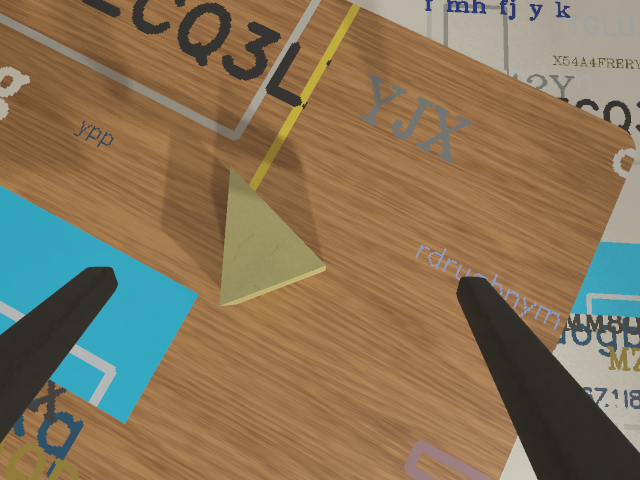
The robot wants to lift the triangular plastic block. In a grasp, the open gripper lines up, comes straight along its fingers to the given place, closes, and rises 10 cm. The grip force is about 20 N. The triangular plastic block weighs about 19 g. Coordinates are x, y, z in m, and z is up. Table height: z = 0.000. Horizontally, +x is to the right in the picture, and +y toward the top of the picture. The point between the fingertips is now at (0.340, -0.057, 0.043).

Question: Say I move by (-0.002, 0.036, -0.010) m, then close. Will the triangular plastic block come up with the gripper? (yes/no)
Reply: no

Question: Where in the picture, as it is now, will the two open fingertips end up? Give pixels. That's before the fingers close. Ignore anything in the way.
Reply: (134, 170) and (433, 177)
